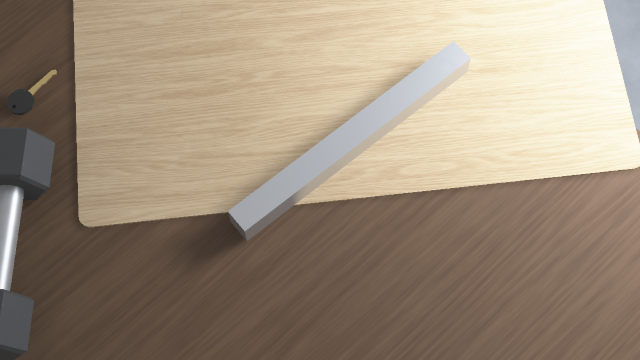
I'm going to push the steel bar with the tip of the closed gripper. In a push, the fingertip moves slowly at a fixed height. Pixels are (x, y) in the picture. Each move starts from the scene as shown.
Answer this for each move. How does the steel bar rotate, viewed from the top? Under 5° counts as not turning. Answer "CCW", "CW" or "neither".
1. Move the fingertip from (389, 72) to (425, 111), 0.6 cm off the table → CW
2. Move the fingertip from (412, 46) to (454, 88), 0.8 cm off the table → CW
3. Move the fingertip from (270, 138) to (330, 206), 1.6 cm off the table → CCW
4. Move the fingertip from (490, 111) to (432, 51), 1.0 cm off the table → CCW
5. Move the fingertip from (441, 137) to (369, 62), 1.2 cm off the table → CCW
